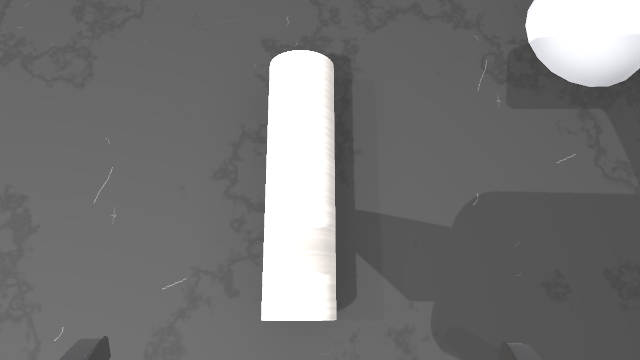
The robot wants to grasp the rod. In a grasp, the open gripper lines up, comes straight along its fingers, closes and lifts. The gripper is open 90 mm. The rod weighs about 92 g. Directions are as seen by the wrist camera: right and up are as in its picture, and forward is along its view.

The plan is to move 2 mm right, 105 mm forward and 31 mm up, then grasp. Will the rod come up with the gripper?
Yes

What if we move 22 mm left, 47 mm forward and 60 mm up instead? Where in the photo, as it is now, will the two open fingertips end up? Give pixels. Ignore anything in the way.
(109, 114) and (378, 120)
